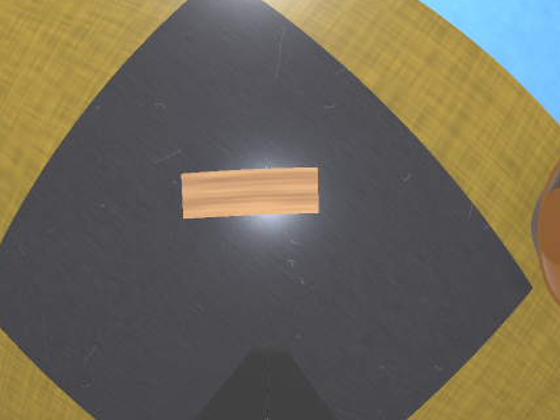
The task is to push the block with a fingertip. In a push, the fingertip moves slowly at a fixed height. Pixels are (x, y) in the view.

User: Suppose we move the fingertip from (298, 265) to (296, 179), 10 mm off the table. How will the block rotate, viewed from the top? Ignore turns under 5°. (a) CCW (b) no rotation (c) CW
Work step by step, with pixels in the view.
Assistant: In the view, it goes mostly up.
The center of mass is at (250, 192).
The push's line passes right of the center of mass.
Pushing up, right of the center of mass, turns it counterclockwise.
Answer: a
